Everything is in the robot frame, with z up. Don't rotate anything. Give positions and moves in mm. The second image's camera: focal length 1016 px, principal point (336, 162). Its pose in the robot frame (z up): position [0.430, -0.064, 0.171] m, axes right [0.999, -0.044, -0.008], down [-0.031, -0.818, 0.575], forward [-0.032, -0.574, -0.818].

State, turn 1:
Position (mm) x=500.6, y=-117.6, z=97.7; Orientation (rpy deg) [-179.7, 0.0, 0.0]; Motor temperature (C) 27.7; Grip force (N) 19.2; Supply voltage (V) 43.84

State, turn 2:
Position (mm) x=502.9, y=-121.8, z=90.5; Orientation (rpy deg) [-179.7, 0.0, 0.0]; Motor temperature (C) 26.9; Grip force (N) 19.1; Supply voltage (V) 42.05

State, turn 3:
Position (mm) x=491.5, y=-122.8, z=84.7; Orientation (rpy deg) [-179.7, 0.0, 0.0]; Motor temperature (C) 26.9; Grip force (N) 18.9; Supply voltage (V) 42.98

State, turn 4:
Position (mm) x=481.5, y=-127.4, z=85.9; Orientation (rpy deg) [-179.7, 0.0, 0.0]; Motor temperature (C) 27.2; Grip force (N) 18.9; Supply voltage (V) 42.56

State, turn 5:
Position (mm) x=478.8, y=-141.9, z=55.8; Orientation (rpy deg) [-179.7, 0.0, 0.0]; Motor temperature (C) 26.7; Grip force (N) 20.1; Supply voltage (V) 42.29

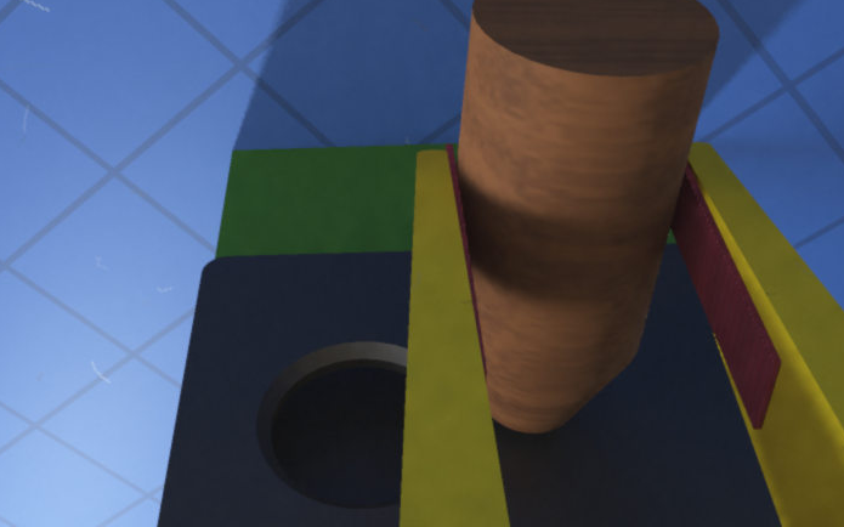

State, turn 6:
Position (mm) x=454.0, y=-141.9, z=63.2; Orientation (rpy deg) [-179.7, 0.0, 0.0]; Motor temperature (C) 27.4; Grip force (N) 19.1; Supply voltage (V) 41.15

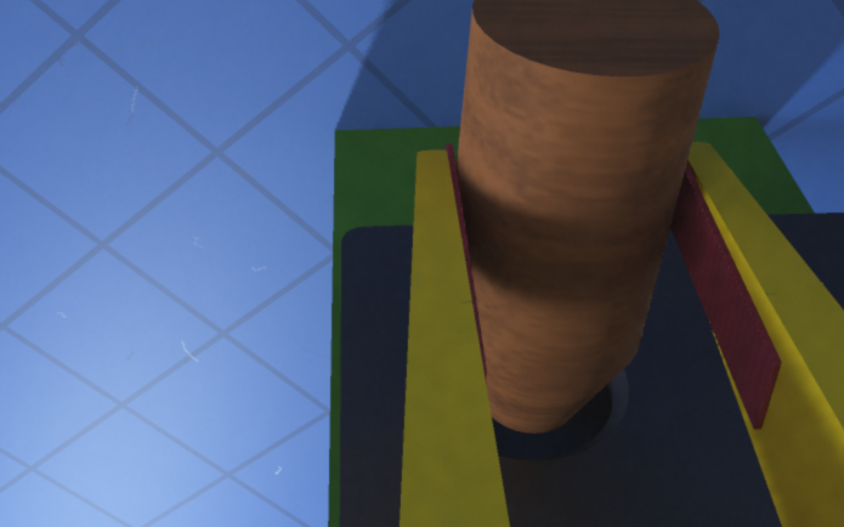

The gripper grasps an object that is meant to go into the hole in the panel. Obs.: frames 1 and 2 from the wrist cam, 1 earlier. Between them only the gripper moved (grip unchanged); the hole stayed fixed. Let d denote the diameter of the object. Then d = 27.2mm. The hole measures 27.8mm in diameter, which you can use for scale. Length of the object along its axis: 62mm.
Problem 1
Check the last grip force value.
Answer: 19.1 N
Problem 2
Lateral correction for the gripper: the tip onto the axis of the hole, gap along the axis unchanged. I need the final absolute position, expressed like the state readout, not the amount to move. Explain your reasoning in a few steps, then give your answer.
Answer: Now at x=454.0, y=-141.9, z=63.2
Move by x=0.4, y=0.0, z=-6.2
x: 454.0 + 0.4 = 454.4
y: -141.9 + 0.0 = -141.9
z: 63.2 - 6.2 = 57.0
Answer: x=454.4, y=-141.9, z=57.0
